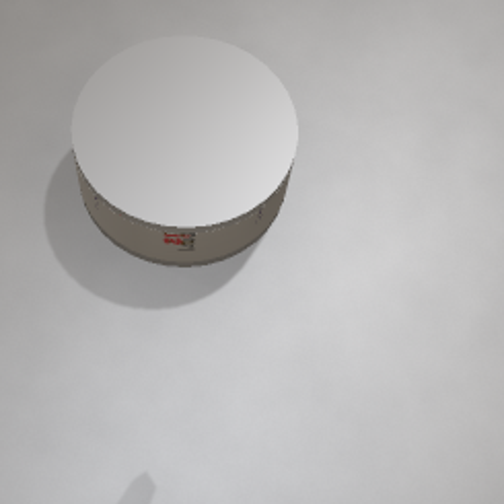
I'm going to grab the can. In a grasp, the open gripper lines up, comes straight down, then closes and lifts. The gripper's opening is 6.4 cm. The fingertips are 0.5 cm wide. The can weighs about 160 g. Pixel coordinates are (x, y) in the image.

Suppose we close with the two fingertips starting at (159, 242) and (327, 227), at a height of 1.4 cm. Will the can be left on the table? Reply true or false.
true
